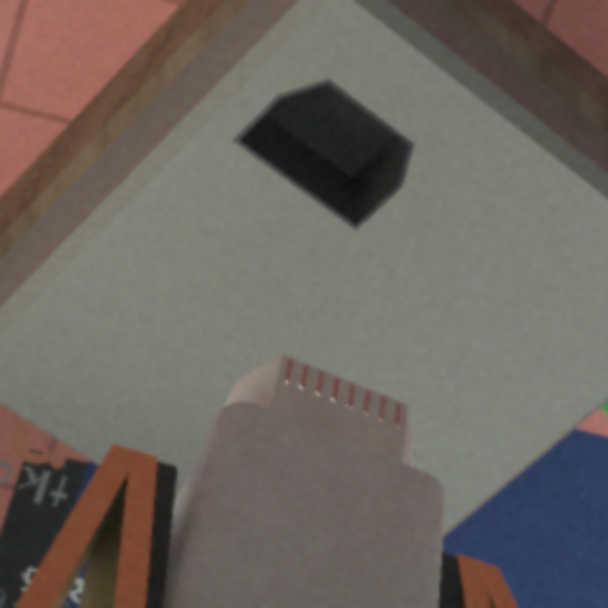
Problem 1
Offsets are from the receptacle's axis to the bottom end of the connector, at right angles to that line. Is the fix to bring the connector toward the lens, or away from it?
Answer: Away from the lens, 2.1 mm.
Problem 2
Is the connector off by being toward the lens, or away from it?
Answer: Toward the lens, 2.1 mm.
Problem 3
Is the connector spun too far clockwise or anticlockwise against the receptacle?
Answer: anticlockwise
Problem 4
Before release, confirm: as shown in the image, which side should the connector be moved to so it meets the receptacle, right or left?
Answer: Right
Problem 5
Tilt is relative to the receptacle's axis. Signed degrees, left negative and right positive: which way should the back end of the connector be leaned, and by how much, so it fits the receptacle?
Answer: +8°
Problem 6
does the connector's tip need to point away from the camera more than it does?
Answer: no
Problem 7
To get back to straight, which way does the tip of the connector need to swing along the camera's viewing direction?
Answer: Toward the camera
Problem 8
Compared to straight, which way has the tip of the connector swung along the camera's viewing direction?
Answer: Away from the camera
